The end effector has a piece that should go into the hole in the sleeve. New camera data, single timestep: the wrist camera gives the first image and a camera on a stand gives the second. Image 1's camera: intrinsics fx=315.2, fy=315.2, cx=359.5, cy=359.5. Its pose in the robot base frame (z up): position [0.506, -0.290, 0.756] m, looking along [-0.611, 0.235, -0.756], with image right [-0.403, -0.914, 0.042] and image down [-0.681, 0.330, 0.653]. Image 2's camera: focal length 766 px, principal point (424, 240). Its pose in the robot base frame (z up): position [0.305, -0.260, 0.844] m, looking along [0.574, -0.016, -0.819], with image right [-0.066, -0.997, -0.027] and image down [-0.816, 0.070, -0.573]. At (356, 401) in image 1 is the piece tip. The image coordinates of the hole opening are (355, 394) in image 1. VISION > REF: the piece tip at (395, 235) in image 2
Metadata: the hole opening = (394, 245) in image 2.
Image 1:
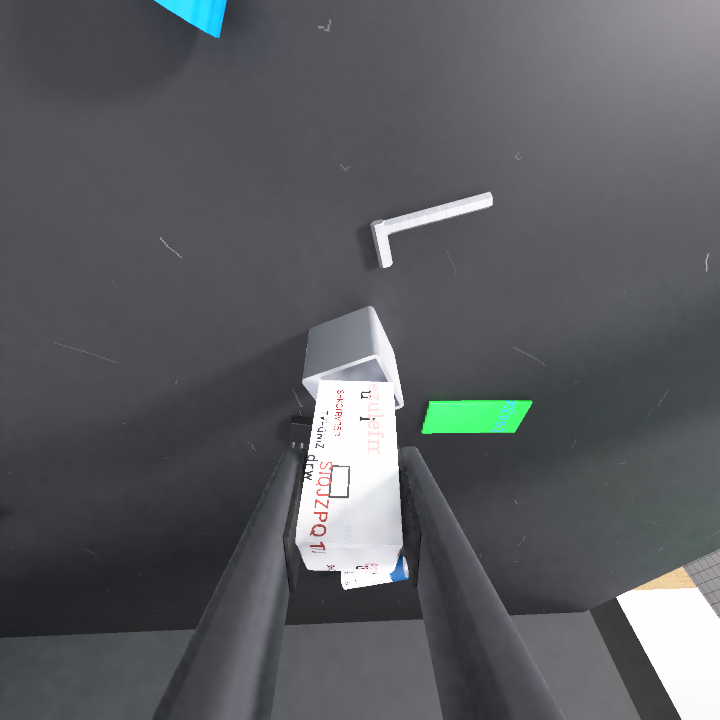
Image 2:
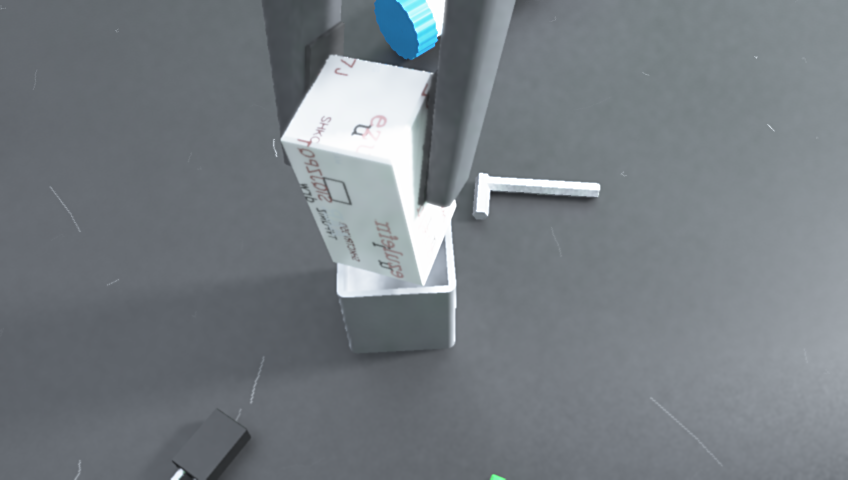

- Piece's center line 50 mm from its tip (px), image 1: (349, 553)
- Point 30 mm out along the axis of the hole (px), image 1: (358, 463)
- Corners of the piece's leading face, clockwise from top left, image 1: (322, 380), (390, 382), (386, 420), (327, 419)
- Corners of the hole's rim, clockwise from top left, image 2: (344, 207), (442, 202), (449, 285), (343, 291)
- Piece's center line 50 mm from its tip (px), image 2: (360, 109)
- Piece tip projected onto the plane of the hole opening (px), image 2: (396, 244)
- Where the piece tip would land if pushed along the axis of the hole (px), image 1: (356, 393)

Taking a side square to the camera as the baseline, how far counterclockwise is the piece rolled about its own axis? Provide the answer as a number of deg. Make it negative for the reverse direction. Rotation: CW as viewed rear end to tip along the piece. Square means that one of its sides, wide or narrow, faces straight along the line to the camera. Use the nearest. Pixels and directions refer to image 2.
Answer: -34

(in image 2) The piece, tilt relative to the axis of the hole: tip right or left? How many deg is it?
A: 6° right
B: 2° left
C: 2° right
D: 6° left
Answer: A

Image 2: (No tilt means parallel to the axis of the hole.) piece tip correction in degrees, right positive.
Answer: -6

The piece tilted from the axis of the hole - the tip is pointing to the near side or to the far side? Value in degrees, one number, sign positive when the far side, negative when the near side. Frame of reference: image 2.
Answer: 2

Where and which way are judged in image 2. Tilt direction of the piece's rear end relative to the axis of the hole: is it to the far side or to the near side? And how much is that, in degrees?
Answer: Near side, 2°

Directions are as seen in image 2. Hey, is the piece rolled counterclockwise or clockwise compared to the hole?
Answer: Clockwise
